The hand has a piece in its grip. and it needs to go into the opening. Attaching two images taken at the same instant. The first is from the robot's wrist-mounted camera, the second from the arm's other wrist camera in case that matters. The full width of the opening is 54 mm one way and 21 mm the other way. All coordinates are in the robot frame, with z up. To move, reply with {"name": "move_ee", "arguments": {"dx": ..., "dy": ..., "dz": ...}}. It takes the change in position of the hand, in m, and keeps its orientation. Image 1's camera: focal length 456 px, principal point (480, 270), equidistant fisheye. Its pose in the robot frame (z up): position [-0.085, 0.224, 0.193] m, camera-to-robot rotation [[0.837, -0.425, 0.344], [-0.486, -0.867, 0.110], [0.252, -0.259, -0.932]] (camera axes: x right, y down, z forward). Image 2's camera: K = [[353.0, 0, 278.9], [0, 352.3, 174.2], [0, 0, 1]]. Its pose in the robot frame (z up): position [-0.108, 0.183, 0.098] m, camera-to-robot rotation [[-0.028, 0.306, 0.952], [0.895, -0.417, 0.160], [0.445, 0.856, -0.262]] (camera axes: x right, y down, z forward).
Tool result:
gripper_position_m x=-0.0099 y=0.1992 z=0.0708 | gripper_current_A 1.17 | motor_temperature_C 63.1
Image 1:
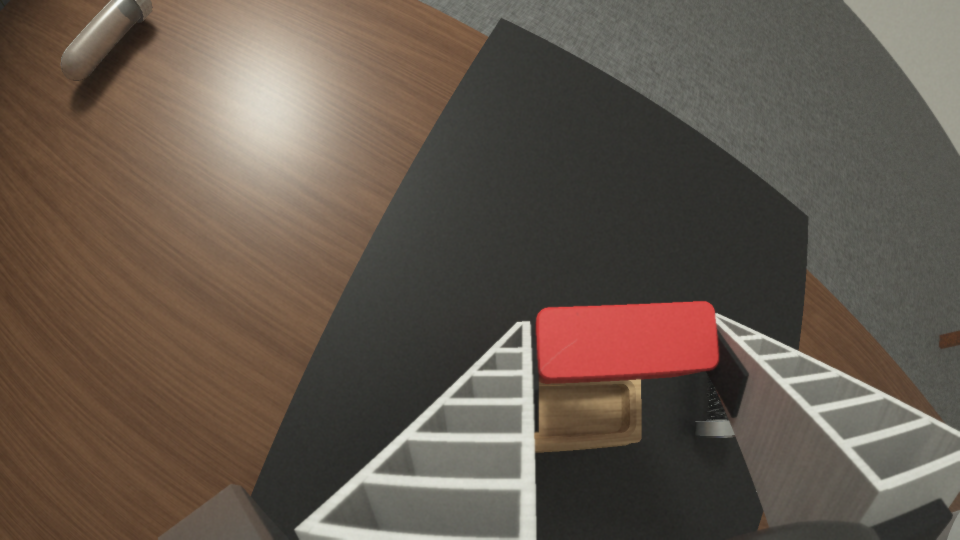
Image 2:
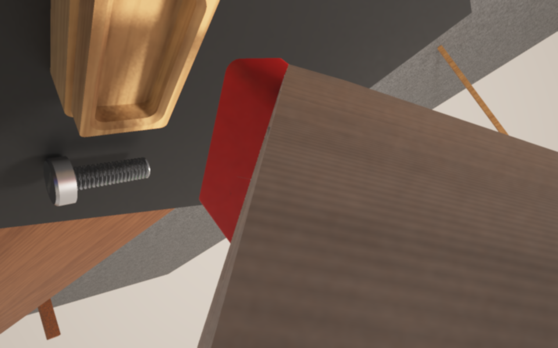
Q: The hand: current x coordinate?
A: -0.0099 m
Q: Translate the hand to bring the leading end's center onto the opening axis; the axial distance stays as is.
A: {"name": "move_ee", "arguments": {"dx": -0.0113, "dy": -0.0178, "dz": 0.0000}}
